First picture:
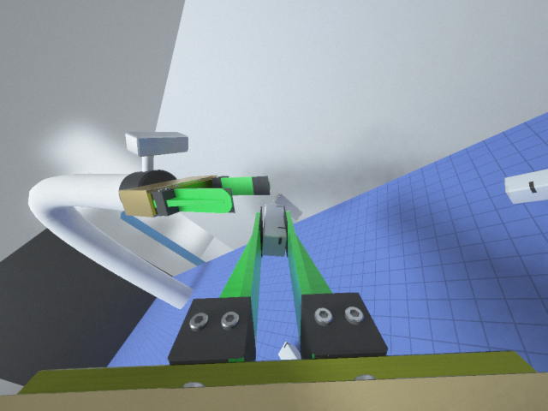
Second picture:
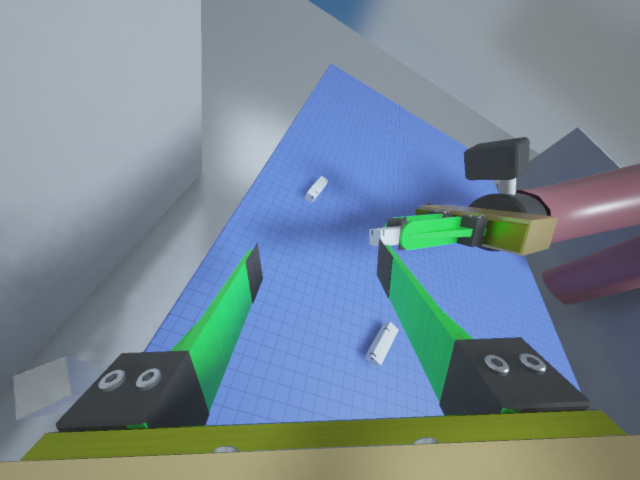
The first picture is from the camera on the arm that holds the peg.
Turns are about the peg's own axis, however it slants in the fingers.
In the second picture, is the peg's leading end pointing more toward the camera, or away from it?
Toward

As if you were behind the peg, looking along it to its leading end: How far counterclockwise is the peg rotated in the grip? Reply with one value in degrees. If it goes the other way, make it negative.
-8
